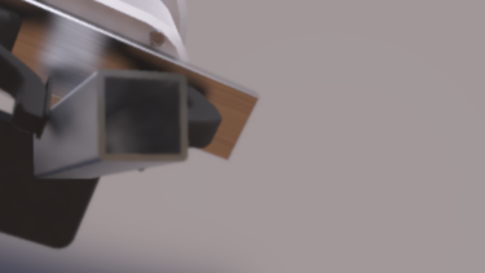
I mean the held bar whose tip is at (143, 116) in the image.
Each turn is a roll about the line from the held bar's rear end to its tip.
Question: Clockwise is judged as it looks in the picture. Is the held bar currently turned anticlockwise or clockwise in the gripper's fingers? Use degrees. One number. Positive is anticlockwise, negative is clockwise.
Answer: 19
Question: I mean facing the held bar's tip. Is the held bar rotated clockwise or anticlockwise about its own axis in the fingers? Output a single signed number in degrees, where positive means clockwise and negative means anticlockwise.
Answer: -19
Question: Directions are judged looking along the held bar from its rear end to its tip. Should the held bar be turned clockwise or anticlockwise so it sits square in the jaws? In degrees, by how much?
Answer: Anticlockwise, 19°
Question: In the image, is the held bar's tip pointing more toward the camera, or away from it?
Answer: Toward
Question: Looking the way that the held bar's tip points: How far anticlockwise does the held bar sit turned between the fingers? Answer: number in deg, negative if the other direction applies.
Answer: -19
